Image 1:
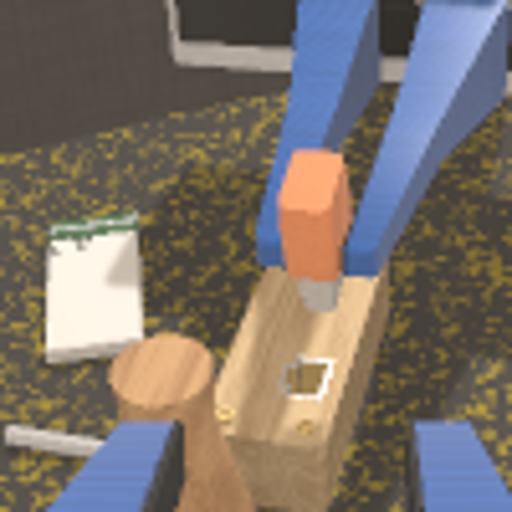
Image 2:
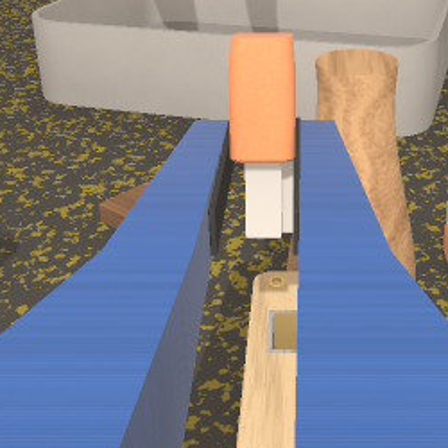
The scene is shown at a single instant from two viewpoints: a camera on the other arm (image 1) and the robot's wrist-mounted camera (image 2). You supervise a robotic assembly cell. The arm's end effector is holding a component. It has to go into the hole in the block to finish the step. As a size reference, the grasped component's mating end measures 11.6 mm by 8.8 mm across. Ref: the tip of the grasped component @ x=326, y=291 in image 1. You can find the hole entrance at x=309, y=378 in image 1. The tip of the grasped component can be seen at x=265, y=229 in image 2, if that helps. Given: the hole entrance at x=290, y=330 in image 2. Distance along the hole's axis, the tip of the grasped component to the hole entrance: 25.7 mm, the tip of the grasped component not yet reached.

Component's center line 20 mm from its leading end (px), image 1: x=318, y=234
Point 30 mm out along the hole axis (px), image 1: x=303, y=280
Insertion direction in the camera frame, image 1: [0.02, 0.68, 0.73]
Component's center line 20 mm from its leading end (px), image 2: x=264, y=127
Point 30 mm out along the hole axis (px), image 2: x=288, y=204
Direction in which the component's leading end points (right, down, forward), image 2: [0.00, 0.98, 0.19]
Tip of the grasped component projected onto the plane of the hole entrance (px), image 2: x=267, y=337
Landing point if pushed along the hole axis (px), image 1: x=329, y=374
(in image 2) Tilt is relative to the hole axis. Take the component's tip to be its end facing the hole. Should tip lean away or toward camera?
away
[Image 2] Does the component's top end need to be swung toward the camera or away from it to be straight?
The top end needs to be swung toward the camera.
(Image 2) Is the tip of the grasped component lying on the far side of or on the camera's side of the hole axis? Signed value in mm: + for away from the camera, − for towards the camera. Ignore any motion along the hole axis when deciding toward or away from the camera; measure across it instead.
-2.0
